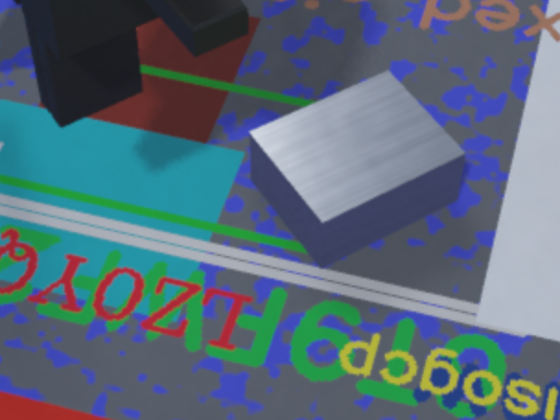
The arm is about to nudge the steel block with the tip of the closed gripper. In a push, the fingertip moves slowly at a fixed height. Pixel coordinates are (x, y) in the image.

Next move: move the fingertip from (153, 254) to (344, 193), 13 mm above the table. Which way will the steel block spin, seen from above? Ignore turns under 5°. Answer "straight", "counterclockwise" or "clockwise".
counterclockwise
